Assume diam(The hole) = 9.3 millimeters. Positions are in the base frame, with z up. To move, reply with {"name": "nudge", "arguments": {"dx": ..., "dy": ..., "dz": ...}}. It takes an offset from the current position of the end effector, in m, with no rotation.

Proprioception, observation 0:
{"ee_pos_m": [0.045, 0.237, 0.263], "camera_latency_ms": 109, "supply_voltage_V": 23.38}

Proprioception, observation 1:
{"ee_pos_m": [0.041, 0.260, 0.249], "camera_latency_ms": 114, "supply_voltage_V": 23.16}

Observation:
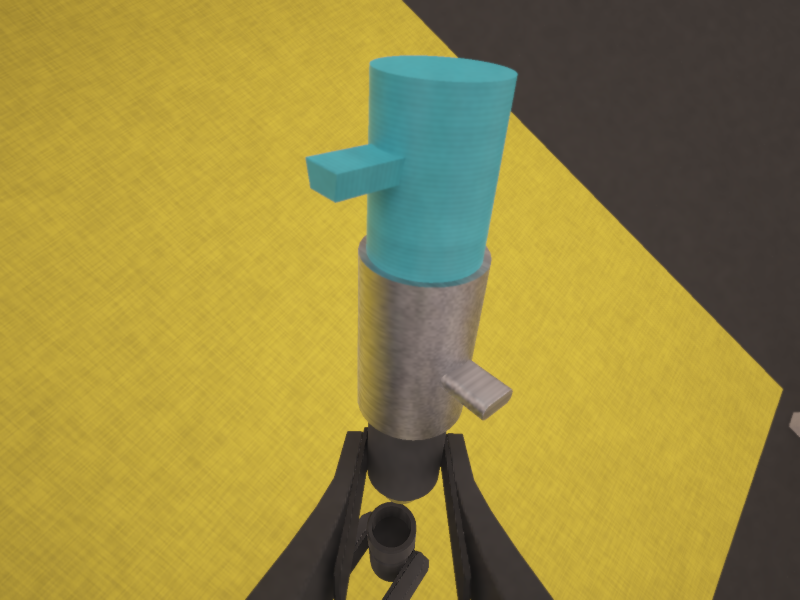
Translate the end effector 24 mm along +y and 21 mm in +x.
{"name": "nudge", "arguments": {"dx": 0.021, "dy": 0.024, "dz": 0.000}}
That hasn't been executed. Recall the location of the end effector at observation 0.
[0.045, 0.237, 0.263]
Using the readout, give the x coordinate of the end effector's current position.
0.041 m
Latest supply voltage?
23.16 V
